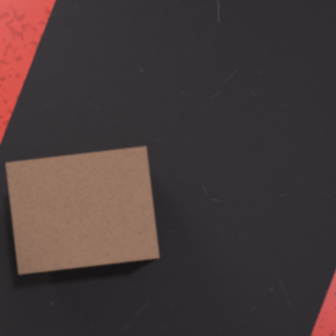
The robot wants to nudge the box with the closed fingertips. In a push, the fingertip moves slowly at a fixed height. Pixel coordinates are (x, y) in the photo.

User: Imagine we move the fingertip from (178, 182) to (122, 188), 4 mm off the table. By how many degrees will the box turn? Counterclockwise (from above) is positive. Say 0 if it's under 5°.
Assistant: 10
